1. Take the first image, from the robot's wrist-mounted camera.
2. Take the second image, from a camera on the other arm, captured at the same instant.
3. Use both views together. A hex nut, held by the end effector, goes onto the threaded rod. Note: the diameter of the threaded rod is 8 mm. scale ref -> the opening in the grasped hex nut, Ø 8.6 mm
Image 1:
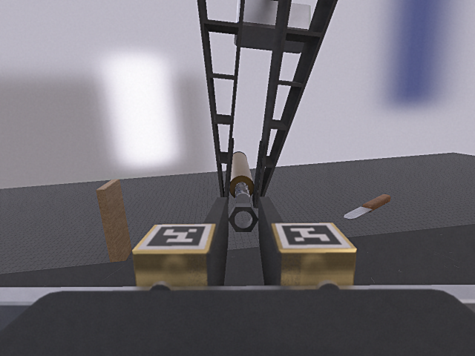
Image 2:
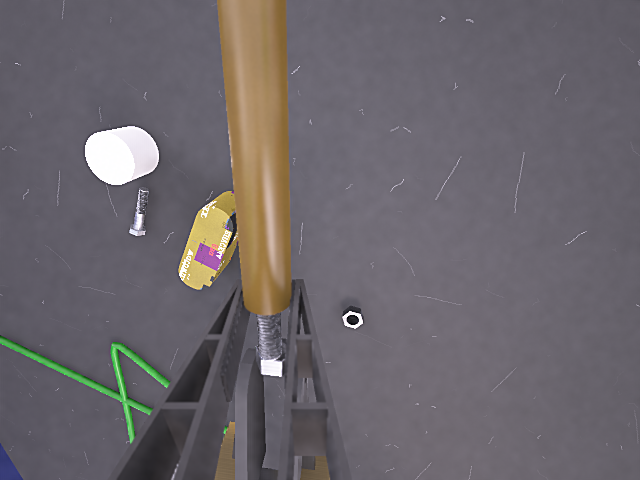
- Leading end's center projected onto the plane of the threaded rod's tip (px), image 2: (275, 339)
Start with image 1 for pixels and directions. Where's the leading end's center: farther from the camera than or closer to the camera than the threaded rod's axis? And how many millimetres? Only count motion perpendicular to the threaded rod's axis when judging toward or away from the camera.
6.8 mm farther
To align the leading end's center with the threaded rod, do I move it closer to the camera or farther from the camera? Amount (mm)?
6.8 mm closer
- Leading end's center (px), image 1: (243, 215)
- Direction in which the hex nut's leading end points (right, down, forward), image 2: [0.05, -0.92, -0.39]
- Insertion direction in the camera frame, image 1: [-0.02, -0.26, 0.97]
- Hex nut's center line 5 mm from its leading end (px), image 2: (275, 359)
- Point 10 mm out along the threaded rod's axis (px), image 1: (243, 206)
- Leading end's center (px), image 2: (275, 348)
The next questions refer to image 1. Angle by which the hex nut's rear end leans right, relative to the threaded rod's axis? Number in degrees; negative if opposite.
-2
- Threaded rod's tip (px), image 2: (270, 353)
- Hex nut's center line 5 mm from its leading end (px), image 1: (243, 218)
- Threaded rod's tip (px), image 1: (242, 199)
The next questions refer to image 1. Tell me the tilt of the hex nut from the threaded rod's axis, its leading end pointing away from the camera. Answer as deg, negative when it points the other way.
3
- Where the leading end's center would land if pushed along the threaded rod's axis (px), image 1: (243, 212)
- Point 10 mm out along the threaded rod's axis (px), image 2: (271, 374)
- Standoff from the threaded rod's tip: 4.0 mm
